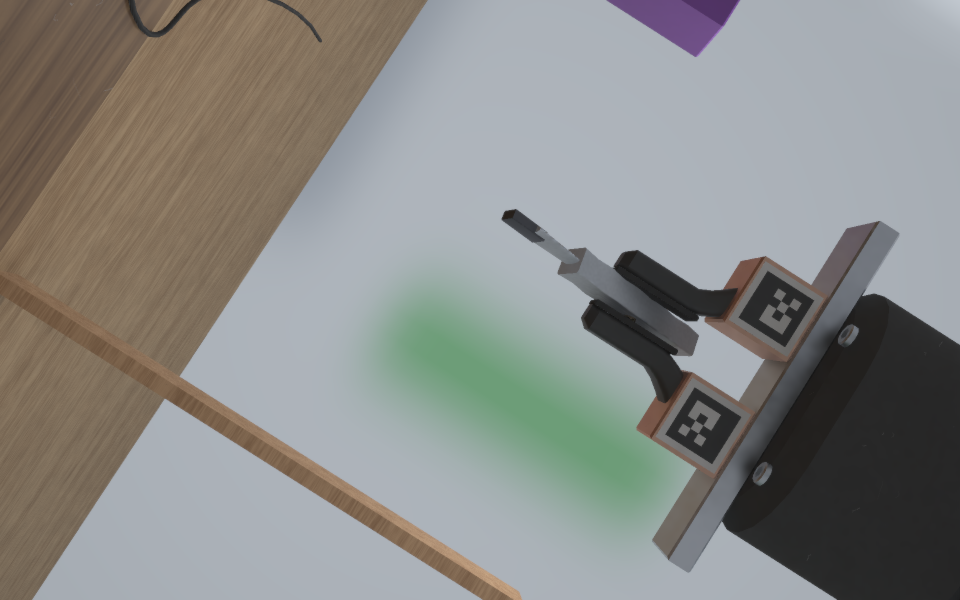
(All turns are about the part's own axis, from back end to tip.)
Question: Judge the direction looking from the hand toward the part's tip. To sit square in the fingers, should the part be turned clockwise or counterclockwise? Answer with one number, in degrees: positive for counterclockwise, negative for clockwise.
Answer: 19
